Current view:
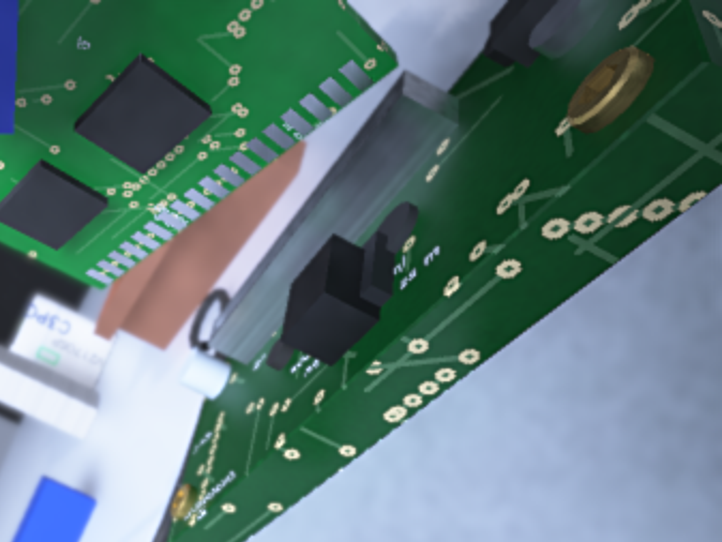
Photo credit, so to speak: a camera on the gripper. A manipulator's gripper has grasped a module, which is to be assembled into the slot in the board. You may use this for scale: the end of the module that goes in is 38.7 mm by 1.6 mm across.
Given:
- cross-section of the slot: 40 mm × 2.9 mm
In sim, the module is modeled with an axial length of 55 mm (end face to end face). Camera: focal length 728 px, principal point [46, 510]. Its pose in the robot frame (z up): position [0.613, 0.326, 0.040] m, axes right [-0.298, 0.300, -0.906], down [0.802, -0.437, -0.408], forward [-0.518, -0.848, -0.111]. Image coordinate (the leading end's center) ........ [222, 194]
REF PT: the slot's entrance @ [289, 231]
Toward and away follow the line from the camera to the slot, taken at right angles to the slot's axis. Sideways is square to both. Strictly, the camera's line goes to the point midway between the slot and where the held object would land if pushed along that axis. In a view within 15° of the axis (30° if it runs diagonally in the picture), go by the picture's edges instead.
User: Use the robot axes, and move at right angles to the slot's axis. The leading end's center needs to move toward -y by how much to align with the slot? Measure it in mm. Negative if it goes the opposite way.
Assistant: +10.9

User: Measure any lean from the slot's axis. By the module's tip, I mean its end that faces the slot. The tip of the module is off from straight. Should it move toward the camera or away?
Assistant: toward

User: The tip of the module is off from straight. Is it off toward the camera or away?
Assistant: away

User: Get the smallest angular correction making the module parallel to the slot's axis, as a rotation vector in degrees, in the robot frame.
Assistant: [20, -22, 0]

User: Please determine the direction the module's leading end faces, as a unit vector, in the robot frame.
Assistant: [-0.37, -0.33, -0.87]

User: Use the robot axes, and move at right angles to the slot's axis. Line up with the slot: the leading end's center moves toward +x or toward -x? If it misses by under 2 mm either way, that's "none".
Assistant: -x

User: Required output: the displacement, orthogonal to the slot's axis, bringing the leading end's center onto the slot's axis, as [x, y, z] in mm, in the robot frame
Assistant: [-17.1, -10.9, 0.0]

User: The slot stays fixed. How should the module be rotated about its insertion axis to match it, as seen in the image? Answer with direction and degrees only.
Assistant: counterclockwise 4 degrees

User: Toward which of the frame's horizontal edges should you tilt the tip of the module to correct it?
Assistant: Toward the top edge

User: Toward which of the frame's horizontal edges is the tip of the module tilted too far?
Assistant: Toward the bottom edge

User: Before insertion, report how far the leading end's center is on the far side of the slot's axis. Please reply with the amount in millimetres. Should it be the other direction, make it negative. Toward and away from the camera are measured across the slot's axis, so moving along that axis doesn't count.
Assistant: -20.3

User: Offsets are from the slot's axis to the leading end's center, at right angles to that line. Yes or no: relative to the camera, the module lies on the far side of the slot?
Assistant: No
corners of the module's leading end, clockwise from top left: [102, 280], [396, 54], [399, 68], [103, 291]
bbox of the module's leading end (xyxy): [102, 54, 399, 291]
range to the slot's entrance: 10.8 cm
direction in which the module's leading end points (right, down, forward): [0.80, 0.20, 0.57]
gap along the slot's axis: 13.0 mm
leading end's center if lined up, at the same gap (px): [202, 186]
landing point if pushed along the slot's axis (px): [328, 249]
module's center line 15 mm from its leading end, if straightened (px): [95, 128]
